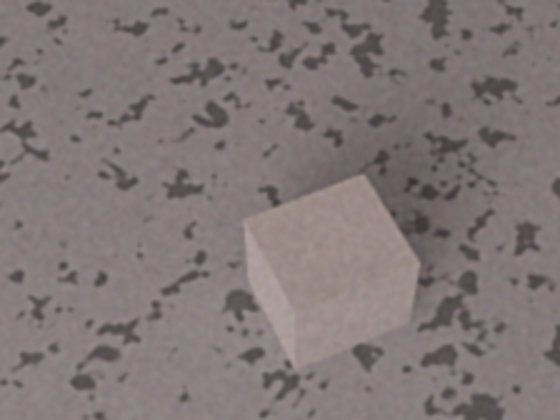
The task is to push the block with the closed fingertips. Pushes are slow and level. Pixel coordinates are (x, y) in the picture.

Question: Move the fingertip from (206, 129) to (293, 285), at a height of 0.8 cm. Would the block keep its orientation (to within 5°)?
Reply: No.
